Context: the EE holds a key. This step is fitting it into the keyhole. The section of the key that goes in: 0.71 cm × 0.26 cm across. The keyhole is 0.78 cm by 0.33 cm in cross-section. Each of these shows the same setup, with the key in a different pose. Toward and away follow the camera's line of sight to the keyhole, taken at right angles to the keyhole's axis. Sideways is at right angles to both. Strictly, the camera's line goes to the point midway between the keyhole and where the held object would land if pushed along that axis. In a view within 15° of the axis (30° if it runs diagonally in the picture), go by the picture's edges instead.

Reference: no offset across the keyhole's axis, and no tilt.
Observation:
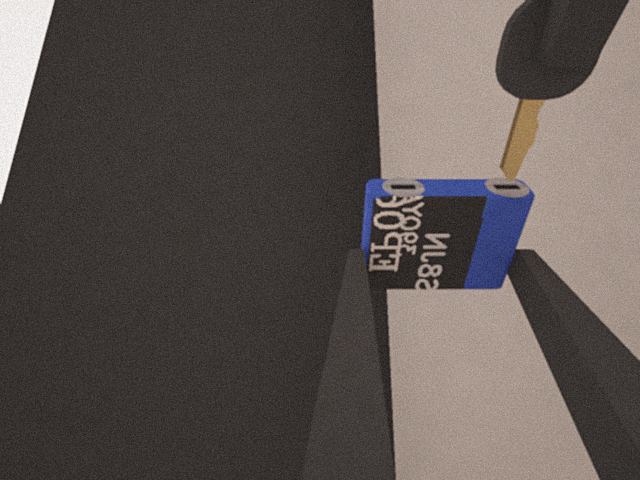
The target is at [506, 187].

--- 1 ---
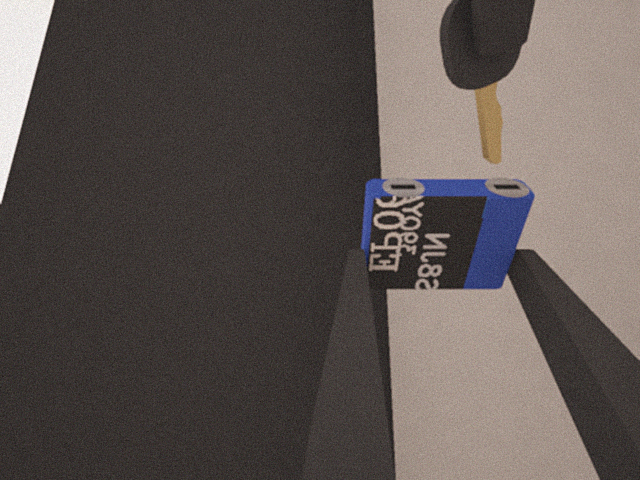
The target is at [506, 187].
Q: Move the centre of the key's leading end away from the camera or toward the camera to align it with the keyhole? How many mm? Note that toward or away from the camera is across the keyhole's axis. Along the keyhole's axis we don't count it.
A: toward, 3.3 mm
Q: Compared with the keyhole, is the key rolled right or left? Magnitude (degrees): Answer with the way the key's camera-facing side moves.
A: right, 25°
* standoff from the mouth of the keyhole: 5.9 mm

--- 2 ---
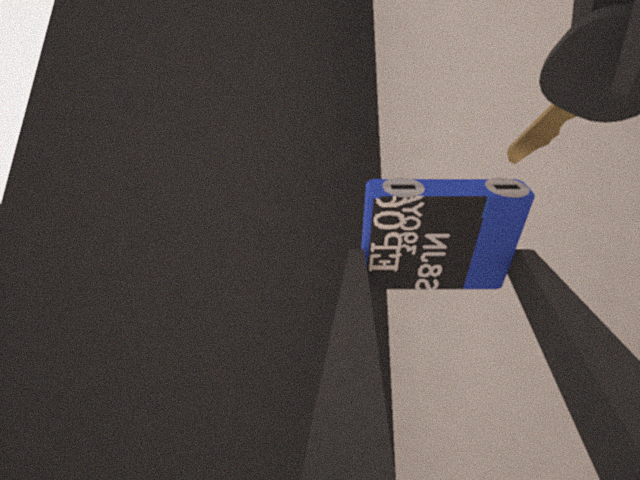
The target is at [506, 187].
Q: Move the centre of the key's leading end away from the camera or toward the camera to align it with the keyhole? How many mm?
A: toward, 1.3 mm
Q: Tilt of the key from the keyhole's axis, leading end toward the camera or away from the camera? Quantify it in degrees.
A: away, 28°
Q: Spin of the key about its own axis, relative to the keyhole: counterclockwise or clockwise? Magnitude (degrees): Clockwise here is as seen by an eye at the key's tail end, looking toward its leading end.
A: clockwise, 25°
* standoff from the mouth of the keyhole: 8.6 mm

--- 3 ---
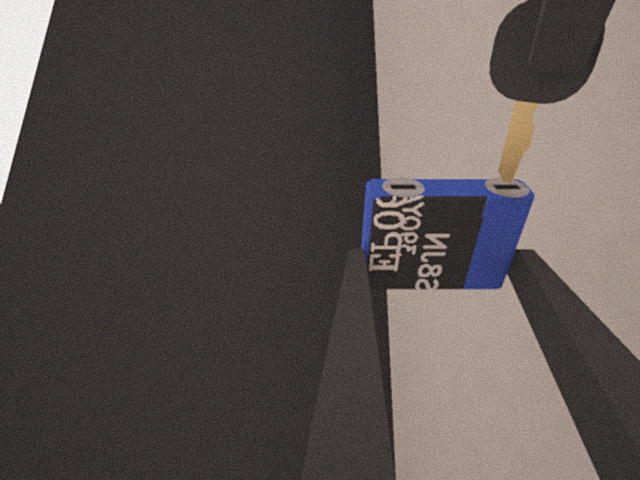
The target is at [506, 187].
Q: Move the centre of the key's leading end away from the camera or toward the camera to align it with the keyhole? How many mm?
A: toward, 0.1 mm
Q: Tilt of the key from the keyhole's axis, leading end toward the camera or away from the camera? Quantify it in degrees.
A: toward, 1°
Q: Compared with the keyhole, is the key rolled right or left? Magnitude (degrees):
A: left, 34°
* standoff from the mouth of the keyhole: 2.0 mm

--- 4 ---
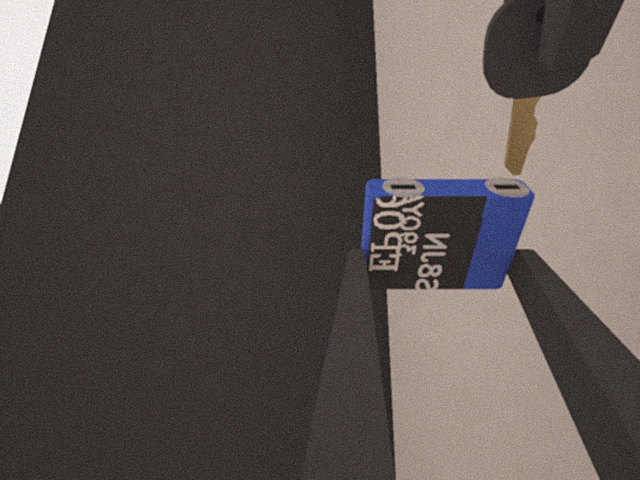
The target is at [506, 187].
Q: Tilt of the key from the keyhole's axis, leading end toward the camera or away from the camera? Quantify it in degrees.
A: away, 9°
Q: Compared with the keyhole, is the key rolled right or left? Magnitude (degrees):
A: left, 9°
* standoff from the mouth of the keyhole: 4.9 mm

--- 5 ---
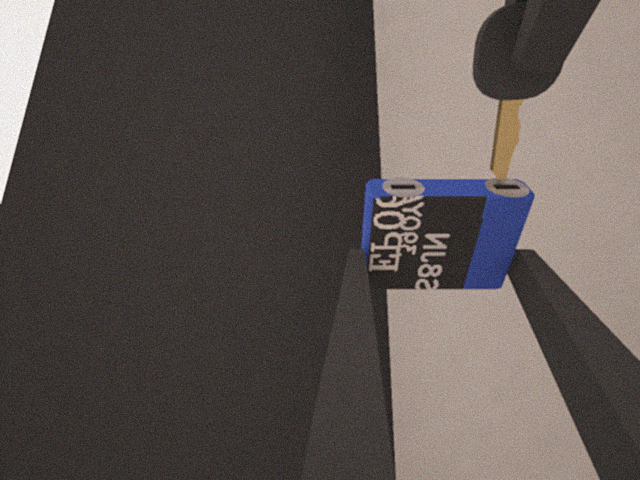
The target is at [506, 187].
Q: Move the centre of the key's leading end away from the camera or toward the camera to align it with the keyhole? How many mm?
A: toward, 4.0 mm
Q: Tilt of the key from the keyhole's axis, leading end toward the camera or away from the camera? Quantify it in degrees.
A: toward, 7°
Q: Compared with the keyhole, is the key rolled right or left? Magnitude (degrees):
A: right, 3°
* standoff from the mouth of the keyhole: 0.7 mm

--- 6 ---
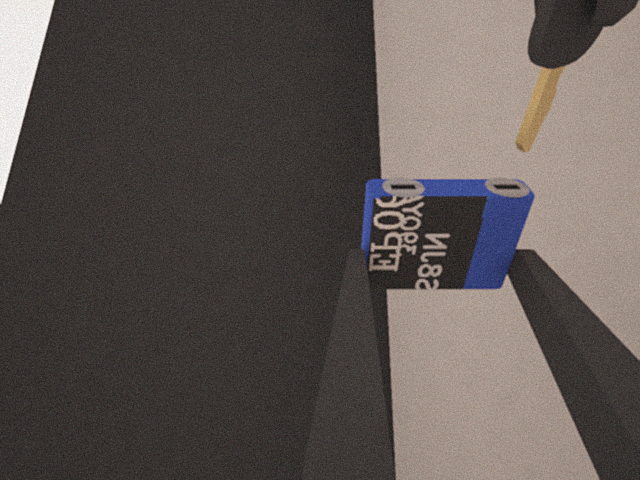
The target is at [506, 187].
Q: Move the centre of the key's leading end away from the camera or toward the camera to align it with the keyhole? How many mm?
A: toward, 0.8 mm
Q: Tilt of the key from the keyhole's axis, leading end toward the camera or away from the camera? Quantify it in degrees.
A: away, 6°
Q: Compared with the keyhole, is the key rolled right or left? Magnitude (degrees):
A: right, 31°
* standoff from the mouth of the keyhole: 12.3 mm

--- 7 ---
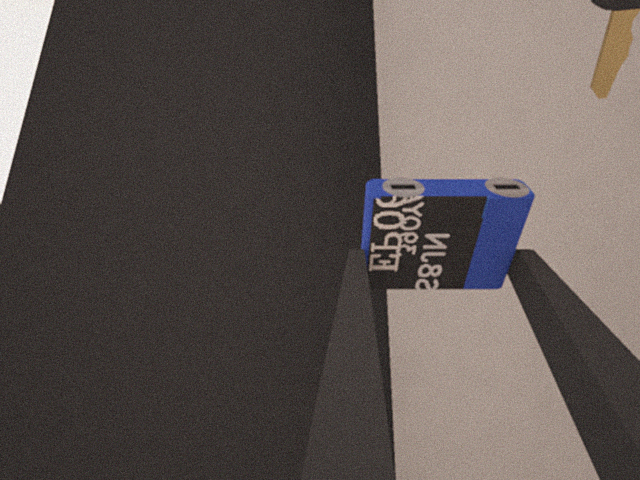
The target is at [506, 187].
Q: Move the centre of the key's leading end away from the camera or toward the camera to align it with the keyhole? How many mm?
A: toward, 28.1 mm
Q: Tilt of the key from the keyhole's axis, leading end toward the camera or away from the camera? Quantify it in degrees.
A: away, 7°
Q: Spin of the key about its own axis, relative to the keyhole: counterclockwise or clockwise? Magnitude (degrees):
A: clockwise, 14°
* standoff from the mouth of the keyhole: 23.5 mm
